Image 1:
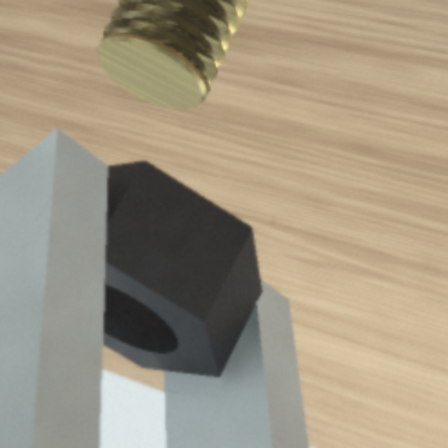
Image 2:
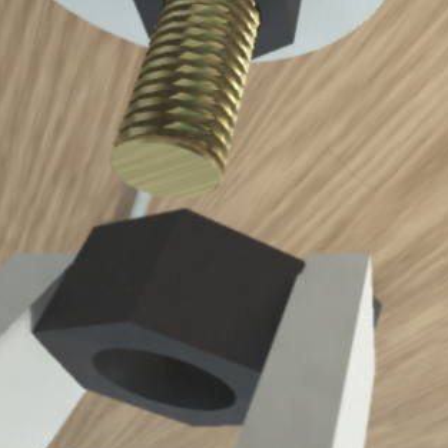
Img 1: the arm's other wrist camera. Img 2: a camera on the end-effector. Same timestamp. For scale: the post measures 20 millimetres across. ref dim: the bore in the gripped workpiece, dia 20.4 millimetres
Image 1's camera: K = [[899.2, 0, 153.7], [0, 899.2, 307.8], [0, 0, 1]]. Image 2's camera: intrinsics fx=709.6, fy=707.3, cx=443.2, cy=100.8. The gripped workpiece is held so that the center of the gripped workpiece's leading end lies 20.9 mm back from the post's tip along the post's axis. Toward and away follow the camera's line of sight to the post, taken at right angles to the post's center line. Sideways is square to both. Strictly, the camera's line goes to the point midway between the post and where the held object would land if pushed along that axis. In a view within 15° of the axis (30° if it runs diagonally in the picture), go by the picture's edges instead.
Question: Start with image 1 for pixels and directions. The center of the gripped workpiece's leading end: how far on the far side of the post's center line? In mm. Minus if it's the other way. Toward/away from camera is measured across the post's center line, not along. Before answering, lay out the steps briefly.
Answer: Image 1: leading end at (167, 230), post at (149, 76)
Image 2: leading end at (211, 273), post at (166, 172)
Let g be the gap along the axis, d the offset away from image 1's camera, and s the offset to the right in image 1
s ≈ 12.8 mm
In image 1 it looks 20.4 mm out along the axis: 0.9 g + 0.43 d - 0.02 s = 20.4
In image 2 it looks 10.5 mm across the axis (right is positive): 0.84 d + 0.55 s = 10.5
Solving: g = 21.0 mm, d = 4.1 mm
=> 4.1
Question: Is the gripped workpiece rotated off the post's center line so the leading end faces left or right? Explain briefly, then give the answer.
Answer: Leading end at (167, 230)
10 mm back along its center line: (139, 280)
If it were straight, that would be at (143, 285)
The difference has a component of 5.8 px left
At about 6.32 px/mm, that's 5.8 / 6.32 = 0.9 mm
Its tail end leans asin(0.9 / 10) = 5° that way, so its leading end points right
=> right
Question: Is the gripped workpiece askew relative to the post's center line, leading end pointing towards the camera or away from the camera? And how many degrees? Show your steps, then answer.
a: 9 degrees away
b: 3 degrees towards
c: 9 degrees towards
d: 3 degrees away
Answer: If it were straight, the gripped workpiece would be seen about 73° from end-on
It's seen about 64° from end-on
Its tail end leans 73 - 64 = 9° towards the camera, so its leading end points away from the camera
=> a
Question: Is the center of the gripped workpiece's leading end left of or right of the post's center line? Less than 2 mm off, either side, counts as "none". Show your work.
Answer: Leading end at (167, 230), post at (149, 76)
Gap along the axis ≈ 20.9 mm
Pushed straight on, it lands at (216, 120)
Its miss has a component of 78.5 px right
Scale that way ≈ 6.12 px/mm
Offset = 78.5 / 6.12 = 12.8 mm
=> right
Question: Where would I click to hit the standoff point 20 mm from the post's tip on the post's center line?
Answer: (99, 184)
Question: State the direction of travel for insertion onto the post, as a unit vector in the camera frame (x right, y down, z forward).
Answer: [0.39, -0.89, 0.22]
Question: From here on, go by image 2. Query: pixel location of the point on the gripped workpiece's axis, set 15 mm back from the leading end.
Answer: (170, 367)
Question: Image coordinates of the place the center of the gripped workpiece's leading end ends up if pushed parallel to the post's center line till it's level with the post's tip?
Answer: (235, 162)
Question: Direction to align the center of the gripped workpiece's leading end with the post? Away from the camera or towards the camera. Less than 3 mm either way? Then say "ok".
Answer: away
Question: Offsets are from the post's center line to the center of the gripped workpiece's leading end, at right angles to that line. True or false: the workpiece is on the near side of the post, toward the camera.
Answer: True
